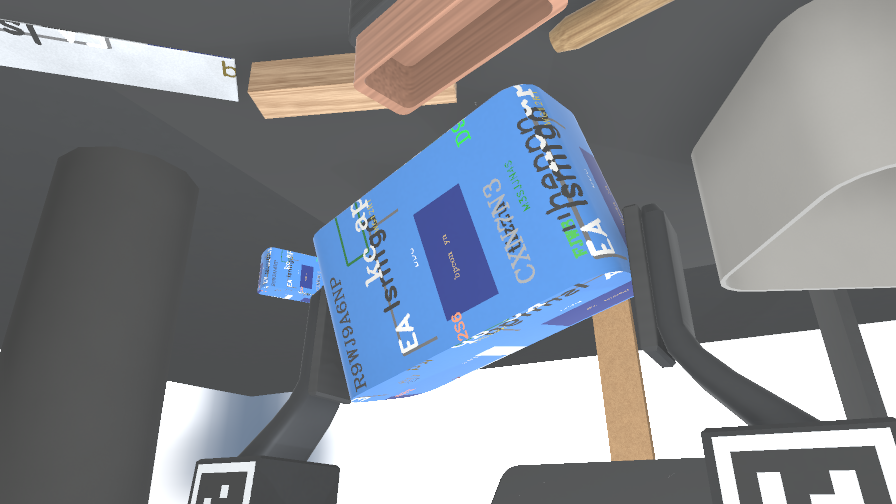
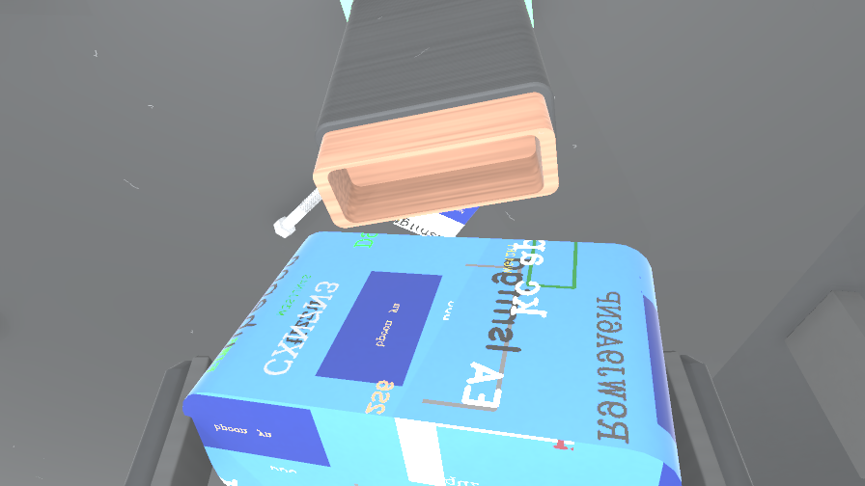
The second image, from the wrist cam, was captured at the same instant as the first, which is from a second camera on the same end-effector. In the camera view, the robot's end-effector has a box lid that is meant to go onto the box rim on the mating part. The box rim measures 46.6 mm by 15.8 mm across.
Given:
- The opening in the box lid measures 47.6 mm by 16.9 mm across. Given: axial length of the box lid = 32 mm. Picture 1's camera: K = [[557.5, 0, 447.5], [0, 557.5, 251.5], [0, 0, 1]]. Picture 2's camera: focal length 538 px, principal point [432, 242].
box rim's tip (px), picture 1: [451, 48]
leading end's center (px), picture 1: [436, 184]
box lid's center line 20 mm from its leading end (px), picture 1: [470, 281]
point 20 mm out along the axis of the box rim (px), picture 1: [454, 131]
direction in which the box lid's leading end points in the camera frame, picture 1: [-0.30, -0.88, 0.38]
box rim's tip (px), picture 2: [436, 182]
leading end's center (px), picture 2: [465, 294]
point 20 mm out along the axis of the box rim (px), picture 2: [436, 255]
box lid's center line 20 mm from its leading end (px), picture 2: [435, 396]
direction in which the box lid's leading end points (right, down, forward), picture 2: [0.24, -0.56, 0.79]
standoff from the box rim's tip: 29.3 mm
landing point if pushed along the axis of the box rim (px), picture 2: [460, 178]
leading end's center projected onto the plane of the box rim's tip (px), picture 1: [434, 60]
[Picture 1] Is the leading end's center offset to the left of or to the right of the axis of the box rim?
left
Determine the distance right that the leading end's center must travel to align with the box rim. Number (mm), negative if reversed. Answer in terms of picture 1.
3.5
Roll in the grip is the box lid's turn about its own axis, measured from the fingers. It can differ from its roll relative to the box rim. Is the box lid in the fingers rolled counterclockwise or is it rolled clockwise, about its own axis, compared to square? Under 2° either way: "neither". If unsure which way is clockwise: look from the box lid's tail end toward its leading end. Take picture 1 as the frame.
counterclockwise
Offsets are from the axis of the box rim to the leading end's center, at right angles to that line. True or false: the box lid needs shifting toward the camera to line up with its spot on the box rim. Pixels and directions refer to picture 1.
True
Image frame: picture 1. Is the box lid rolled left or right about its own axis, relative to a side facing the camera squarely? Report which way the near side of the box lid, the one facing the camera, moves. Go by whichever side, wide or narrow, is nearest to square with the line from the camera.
left
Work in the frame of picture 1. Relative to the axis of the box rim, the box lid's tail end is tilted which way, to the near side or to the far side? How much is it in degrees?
0°
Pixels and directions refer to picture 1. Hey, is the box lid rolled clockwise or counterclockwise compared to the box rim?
clockwise
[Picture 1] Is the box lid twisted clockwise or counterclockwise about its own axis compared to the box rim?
clockwise
